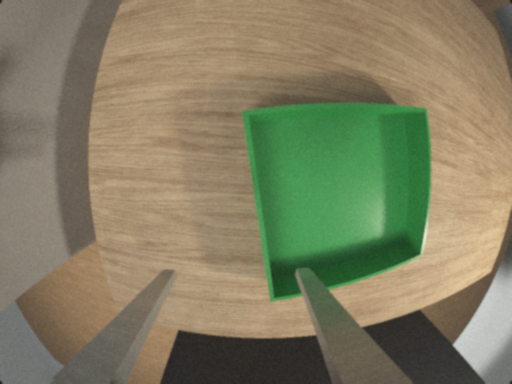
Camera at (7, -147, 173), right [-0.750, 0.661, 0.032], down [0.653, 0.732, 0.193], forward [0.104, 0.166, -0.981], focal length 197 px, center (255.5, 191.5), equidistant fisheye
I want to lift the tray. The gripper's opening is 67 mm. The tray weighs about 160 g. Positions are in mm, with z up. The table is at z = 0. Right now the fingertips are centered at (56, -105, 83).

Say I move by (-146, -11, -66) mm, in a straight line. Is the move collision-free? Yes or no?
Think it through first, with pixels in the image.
Path of the gripper's tip: (234, 274) to (356, 110)
Height above the table: 83 mm to 16 mm
After 146 mm, a finger hits the tray at (307, 108).
Answer: No
